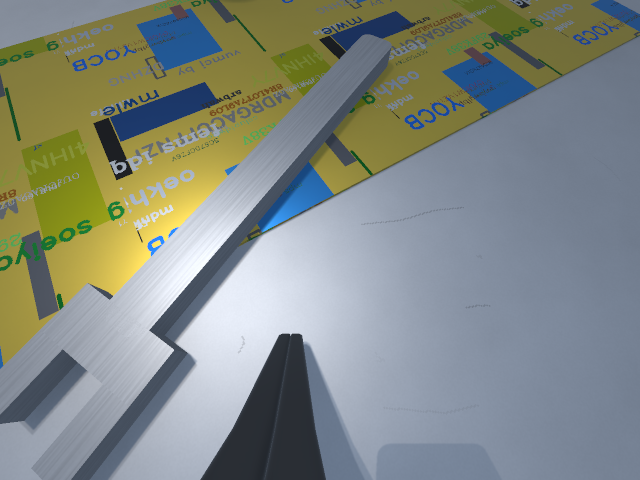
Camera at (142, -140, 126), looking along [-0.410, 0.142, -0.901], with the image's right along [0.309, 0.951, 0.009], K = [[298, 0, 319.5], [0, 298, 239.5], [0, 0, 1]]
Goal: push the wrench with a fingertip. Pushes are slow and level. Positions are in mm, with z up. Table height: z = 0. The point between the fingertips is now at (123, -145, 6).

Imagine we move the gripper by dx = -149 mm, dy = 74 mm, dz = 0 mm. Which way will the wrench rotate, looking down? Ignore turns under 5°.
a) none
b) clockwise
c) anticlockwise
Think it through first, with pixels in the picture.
The push goes from (290, 337) to (341, 62).
In the picture, it goes mostly up.
The center of mass is at (243, 198).
The push's line passes right of the center of mass.
Pushing up, right of the center of mass, turns it counterclockwise.
Answer: c

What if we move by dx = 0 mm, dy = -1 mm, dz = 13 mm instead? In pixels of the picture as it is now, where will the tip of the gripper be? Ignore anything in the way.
(285, 332)

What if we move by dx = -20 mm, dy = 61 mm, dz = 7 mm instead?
(417, 241)

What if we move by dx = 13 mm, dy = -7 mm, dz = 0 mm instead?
(281, 380)
